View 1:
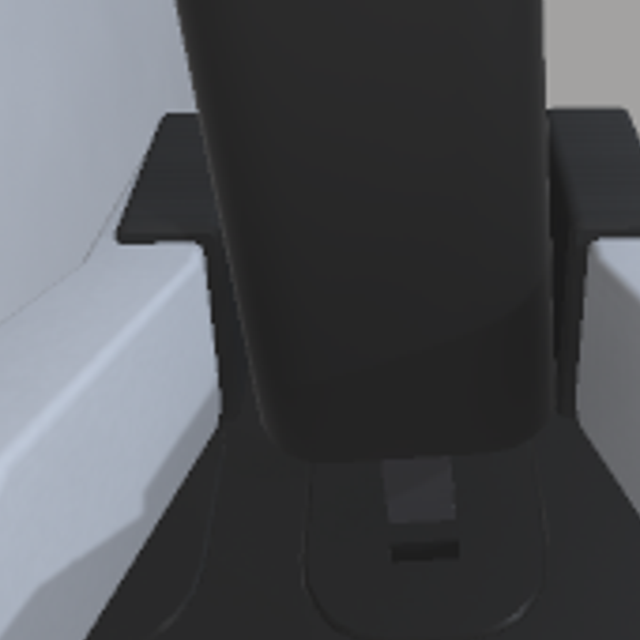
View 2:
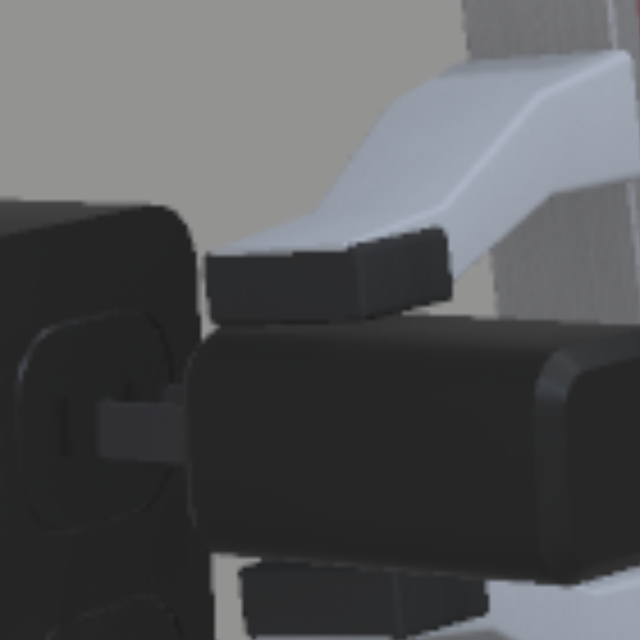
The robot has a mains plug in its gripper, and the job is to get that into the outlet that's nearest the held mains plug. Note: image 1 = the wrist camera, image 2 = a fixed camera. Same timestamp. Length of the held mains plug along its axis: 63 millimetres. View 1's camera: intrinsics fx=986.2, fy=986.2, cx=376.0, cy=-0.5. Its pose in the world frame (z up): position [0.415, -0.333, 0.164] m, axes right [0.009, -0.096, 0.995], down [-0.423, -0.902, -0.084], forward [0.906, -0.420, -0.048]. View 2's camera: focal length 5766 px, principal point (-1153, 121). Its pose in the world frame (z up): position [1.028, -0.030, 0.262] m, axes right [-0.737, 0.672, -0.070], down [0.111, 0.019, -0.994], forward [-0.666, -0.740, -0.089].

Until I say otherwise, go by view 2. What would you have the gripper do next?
It's lined up and straight, so push it straight in.
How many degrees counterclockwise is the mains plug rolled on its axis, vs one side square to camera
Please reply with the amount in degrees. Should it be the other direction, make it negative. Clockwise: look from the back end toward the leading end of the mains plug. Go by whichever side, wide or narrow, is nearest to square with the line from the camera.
+11
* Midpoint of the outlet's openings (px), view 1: (422, 494)
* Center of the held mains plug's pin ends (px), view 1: (420, 460)
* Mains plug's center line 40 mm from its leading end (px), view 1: (382, 126)
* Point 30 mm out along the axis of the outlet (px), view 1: (396, 265)
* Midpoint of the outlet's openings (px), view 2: (97, 420)
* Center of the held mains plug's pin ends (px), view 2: (132, 420)
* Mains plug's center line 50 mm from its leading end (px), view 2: (521, 448)
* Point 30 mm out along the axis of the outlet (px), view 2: (322, 435)
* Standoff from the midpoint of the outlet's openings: 4.9 mm
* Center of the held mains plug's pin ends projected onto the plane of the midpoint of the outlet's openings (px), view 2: (97, 418)
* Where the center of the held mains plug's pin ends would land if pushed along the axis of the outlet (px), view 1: (424, 494)
